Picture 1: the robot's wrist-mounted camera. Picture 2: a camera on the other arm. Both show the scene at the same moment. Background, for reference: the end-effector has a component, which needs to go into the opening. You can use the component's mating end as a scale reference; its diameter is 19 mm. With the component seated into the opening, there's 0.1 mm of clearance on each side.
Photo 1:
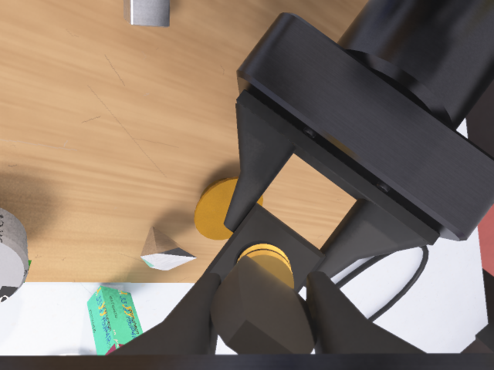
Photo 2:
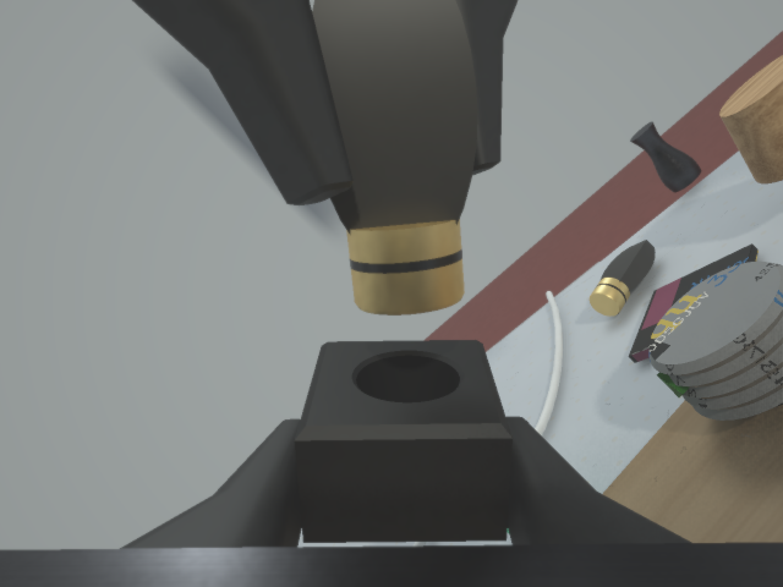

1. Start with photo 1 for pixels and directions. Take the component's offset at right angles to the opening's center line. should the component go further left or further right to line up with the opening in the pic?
further left

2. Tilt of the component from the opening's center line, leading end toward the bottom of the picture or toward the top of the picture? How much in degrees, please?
up, 7°

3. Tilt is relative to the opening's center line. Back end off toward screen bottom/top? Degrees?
Toward screen bottom, 7°

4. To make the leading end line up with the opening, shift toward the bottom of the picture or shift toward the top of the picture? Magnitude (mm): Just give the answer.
down, 2.2 mm

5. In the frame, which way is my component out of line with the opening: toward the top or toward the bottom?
top
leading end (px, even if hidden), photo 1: (263, 269)
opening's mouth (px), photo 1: (260, 267)
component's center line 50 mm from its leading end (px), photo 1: (264, 346)
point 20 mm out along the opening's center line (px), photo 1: (259, 279)
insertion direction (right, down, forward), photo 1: [0.03, 0.01, 1.00]
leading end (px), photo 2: (409, 300)
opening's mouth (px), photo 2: (407, 374)
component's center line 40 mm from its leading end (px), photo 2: (387, 52)
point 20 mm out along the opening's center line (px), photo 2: (406, 270)
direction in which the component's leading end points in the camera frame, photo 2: [0.09, 0.97, 0.24]
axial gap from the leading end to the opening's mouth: 15.5 mm
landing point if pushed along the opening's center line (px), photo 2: (410, 380)
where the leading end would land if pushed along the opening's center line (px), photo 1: (262, 261)

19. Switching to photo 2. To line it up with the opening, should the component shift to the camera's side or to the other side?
the other side

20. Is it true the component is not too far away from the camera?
Yes
